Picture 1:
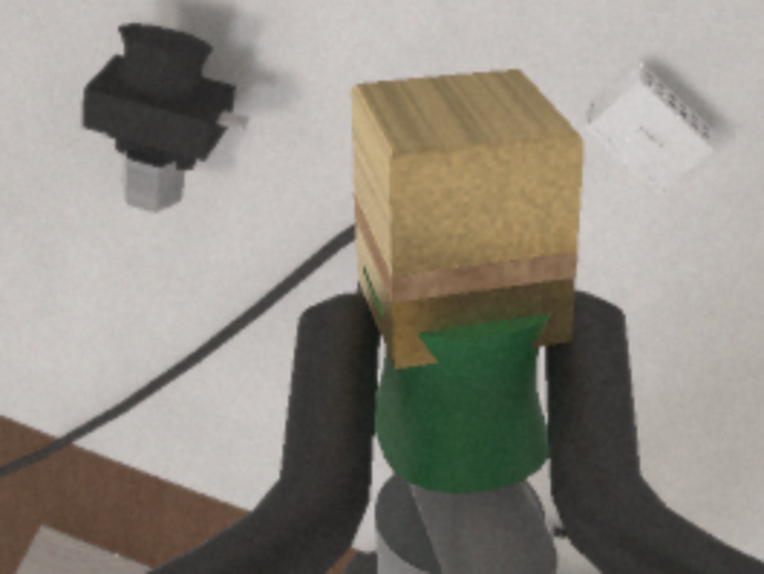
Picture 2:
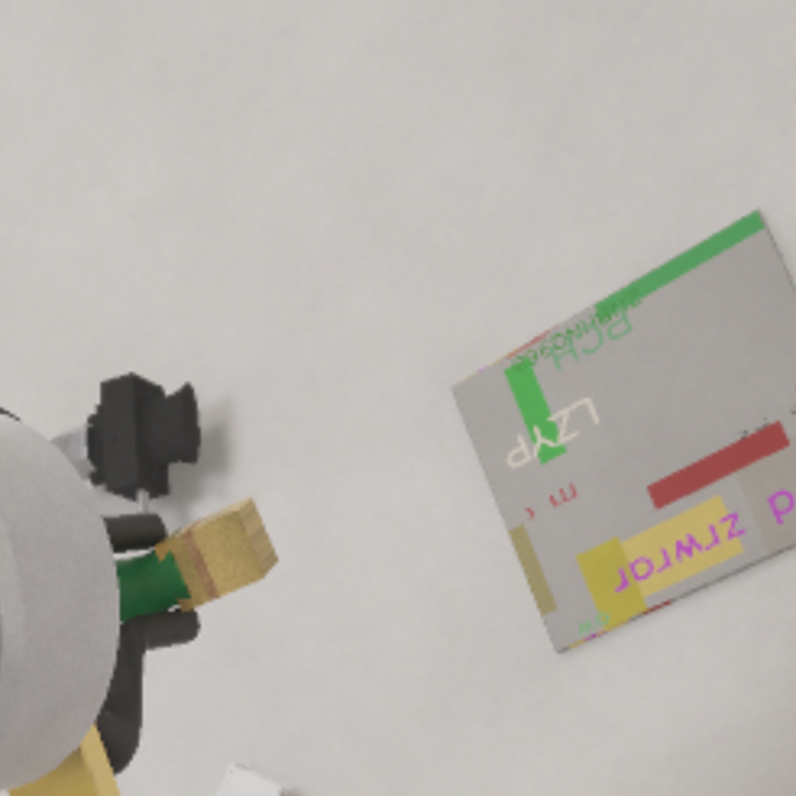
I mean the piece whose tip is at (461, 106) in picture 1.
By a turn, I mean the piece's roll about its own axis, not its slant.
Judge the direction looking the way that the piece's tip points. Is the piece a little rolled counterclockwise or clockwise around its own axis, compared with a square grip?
clockwise
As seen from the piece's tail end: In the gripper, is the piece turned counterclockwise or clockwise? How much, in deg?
clockwise, 17 degrees
